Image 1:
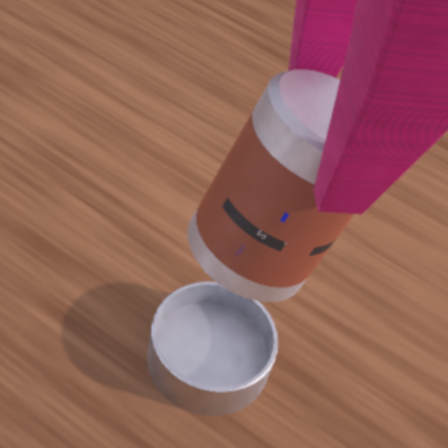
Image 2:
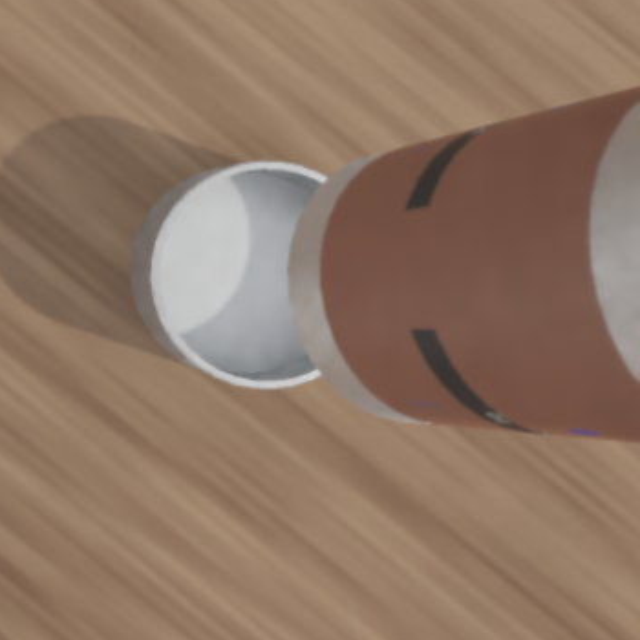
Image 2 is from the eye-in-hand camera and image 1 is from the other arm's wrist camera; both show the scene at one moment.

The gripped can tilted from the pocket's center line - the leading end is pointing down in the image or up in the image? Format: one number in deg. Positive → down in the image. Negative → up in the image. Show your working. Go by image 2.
Leading end at [392, 286]
30 mm back along its center line: [601, 269]
If it were straight, that would be at [530, 302]
The difference has a component of 40.4 px up in the image
At about 9.19 px/mm, that's 40.4 / 9.19 = 4.4 mm
Its back end leans asin(4.4 / 30) = 8° that way, so its leading end points down in the image
Answer: 8
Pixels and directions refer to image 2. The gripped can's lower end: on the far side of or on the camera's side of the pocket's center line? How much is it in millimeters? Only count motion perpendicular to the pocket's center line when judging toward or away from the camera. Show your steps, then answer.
Image 2: leading end at [392, 286], pocket at [267, 275]
Image 1: leading end at [243, 256], pocket at [215, 333]
Let g be the gap along the axis, d the offset away from image 2's camera, and s the offset downward in image 2
s ≈ -0.3 mm
In image 2 it looks 16.0 mm out along the axis: 0.35 g + 0.94 d = 16.0
In image 1 it looks 23.3 mm out along the axis: 0.55 g + 0.17 d - 0.82 s = 23.3
Solving: g = 41.4 mm, d = 1.6 mm
Answer: far side, 1.6 mm
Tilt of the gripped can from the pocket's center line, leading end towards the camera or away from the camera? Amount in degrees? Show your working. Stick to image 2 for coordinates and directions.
Leading end at [392, 286]
30 mm back along its center line: [601, 269]
If it were straight, that would be at [530, 302]
The difference has a component of 74.8 px away from the camera
At about 9.41 px/mm, that's 74.8 / 9.41 = 7.9 mm
Its back end leans asin(7.9 / 30) = 15° that way, so its leading end points towards the camera
Answer: towards, 15 deg
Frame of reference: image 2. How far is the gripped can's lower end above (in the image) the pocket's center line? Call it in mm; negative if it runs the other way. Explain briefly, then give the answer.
Leading end at [392, 286], pocket at [267, 275]
Gap along the axis ≈ 41.1 mm
Pushed straight in, it lands at [278, 274]
Its miss has a component of 1.9 px up in the image
Scale that way ≈ 5.54 px/mm
Offset = 1.9 / 5.54 = 0.3 mm
Answer: 0.3
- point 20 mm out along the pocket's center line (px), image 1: [225, 298]
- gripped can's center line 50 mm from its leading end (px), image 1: [328, 125]
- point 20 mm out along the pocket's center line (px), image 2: [314, 280]
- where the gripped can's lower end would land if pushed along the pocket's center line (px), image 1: [221, 333]
